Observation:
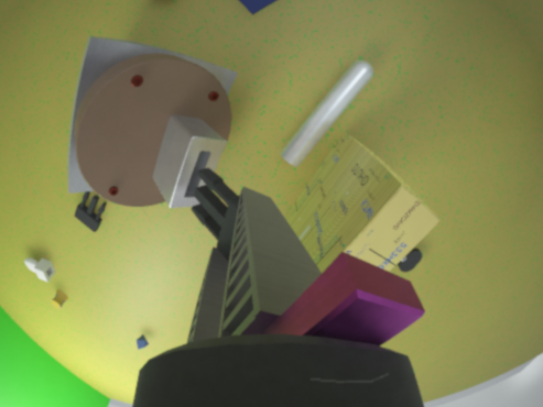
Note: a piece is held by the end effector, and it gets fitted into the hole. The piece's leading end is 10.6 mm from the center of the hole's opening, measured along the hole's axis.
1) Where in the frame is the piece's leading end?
(199, 189)

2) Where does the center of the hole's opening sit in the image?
(196, 175)

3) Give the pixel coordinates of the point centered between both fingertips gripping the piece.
(238, 226)

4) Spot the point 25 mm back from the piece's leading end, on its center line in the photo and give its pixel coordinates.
(232, 225)

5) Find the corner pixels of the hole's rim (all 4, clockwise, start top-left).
(200, 150), (211, 151), (194, 197), (183, 197)

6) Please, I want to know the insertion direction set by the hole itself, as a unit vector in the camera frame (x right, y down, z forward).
[-0.57, -0.71, 0.42]

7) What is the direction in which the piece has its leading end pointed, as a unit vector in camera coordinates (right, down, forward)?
[-0.65, -0.69, 0.30]

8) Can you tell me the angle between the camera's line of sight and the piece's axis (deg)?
53 degrees

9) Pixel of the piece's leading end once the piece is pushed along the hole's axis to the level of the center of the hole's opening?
(190, 177)

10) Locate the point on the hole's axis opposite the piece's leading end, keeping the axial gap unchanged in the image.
(206, 187)

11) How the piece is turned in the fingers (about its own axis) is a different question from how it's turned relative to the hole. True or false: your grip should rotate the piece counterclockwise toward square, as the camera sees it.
False

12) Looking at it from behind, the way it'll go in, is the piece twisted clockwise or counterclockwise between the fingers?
counterclockwise

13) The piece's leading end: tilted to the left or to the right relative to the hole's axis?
left

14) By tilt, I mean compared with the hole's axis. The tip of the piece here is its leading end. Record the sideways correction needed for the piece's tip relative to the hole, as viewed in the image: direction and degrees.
Right, 5°

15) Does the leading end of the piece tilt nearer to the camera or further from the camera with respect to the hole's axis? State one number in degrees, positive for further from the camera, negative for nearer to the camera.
-7

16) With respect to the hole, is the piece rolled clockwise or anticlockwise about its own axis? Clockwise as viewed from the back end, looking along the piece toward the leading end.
anticlockwise

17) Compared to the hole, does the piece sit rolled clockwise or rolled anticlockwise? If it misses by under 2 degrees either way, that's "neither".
anticlockwise

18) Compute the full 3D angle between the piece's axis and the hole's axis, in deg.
8 degrees
